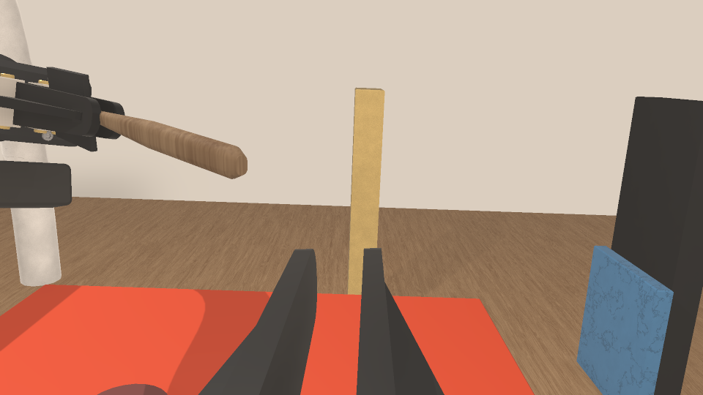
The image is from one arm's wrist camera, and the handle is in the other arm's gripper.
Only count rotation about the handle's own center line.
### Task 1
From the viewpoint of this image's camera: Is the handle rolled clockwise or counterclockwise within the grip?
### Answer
Counterclockwise
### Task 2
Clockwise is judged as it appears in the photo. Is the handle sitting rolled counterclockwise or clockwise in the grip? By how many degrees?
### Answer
Counterclockwise, 14°
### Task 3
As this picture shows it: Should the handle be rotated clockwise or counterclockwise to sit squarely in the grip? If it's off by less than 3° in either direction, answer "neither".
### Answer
Clockwise
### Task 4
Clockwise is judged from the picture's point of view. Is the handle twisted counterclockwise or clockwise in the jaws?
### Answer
Counterclockwise
